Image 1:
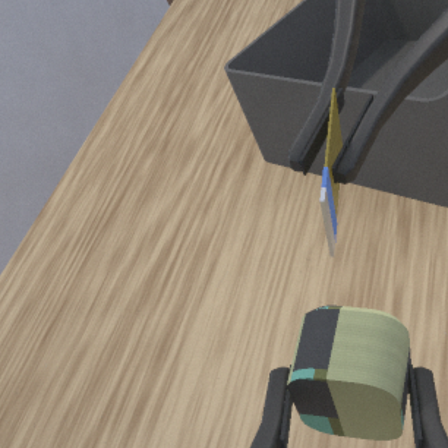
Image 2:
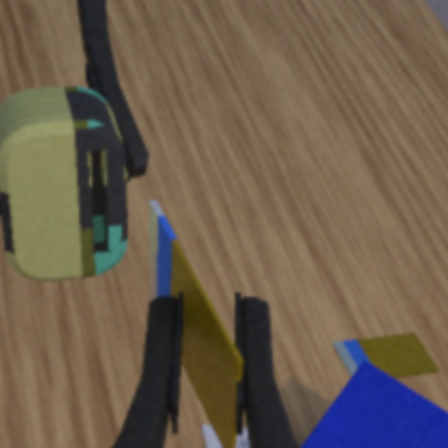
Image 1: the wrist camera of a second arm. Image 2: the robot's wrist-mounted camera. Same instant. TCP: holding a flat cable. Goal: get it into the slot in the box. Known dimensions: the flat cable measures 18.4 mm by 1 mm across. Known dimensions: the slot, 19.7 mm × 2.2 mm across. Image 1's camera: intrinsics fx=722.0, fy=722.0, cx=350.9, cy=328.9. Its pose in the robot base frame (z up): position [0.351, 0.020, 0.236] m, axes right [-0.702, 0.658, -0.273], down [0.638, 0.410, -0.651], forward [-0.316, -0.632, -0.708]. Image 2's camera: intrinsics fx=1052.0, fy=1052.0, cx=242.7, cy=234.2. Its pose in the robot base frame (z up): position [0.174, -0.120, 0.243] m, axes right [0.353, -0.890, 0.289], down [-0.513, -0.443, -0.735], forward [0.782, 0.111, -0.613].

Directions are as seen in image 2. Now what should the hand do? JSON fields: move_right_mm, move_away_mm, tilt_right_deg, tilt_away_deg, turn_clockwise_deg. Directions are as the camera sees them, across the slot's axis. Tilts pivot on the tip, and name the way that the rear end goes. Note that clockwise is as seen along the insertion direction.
{"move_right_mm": -5.9, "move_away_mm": 3.0, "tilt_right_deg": -6, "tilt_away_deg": -7, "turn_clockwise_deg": 0}
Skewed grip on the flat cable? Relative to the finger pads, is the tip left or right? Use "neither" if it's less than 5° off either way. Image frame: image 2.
left
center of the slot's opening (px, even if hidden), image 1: (333, 336)
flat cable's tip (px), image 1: (327, 230)
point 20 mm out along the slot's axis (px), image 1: (349, 256)
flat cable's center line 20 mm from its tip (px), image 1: (333, 164)
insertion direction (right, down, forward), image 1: [-0.17, 0.88, -0.45]
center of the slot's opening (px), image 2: (99, 204)
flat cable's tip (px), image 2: (152, 251)
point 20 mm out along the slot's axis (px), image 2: (116, 266)
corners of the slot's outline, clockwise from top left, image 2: (90, 153), (103, 152), (107, 252), (95, 254)
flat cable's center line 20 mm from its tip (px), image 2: (195, 335)
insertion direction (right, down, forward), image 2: [-0.25, -0.50, 0.83]
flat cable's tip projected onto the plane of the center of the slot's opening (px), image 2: (127, 179)
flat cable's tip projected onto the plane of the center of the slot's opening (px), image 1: (306, 324)
